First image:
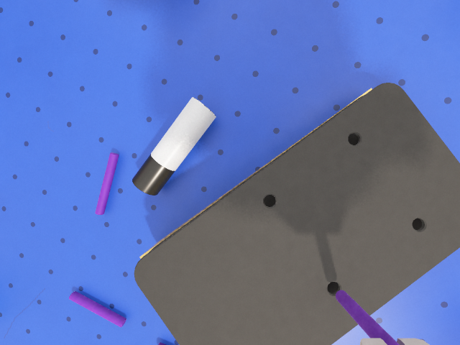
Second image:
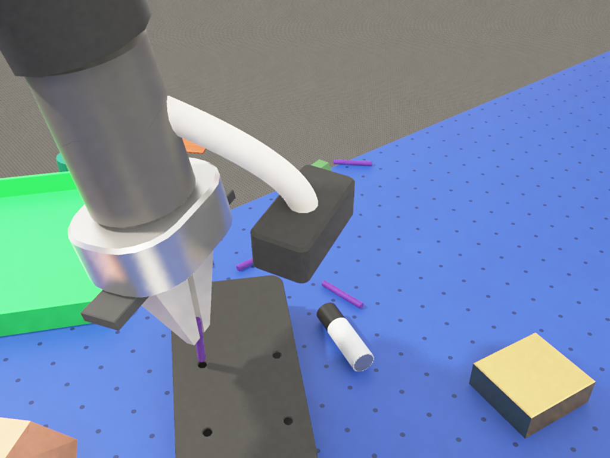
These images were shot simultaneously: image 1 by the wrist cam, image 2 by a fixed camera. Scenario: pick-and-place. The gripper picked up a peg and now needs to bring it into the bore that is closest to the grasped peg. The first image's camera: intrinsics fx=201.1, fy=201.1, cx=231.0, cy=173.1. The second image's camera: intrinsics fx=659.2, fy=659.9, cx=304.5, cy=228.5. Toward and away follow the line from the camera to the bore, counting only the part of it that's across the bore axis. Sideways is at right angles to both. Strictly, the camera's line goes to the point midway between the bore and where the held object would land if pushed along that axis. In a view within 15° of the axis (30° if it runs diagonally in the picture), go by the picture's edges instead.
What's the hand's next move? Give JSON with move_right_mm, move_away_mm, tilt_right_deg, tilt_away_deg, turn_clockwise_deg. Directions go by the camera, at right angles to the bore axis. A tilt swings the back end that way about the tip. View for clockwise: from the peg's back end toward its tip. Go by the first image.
{"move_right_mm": 0.0, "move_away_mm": 0.1, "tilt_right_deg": 0, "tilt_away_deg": 0, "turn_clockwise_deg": 0}

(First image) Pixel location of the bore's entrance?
(334, 288)

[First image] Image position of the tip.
(340, 295)

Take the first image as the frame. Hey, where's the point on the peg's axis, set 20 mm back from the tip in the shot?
(381, 338)

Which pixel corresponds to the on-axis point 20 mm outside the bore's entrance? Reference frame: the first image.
(369, 325)

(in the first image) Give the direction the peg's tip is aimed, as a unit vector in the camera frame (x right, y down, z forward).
[0.00, 0.03, 1.00]

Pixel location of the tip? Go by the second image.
(201, 359)

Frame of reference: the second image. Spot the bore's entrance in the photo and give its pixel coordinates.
(202, 364)

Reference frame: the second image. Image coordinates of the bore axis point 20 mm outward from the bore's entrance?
(199, 342)

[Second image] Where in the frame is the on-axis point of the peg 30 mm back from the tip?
(197, 325)

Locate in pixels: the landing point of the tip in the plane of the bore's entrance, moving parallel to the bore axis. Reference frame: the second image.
(202, 364)

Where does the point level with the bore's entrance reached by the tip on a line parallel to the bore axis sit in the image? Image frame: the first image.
(334, 288)
